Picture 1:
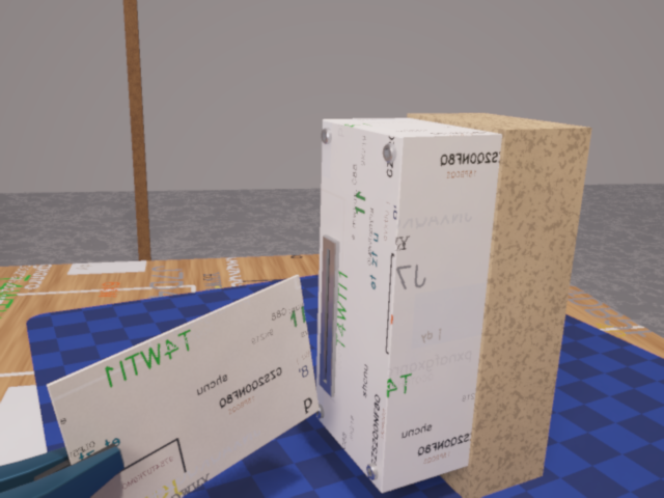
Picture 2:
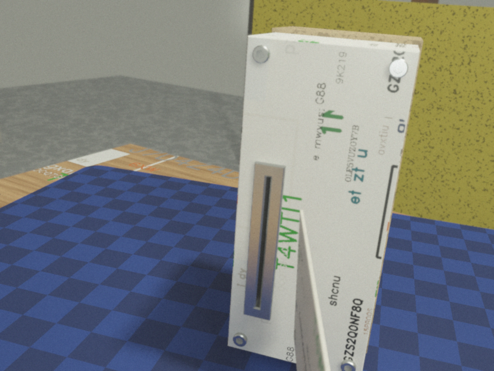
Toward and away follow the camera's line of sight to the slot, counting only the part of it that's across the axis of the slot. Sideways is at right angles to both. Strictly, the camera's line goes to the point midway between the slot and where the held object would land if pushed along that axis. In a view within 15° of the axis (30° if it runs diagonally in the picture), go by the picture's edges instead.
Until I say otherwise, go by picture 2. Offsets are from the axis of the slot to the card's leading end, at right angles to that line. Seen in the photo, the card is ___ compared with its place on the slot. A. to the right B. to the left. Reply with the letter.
A
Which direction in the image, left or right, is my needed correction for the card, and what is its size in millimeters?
Left, 16 mm
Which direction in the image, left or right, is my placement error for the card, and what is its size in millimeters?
Right, 16 mm
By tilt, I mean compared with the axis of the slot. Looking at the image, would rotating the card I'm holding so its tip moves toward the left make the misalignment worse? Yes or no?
Yes
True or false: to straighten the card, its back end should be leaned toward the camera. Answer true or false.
true
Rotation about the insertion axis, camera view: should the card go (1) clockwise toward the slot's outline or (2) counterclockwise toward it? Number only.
1
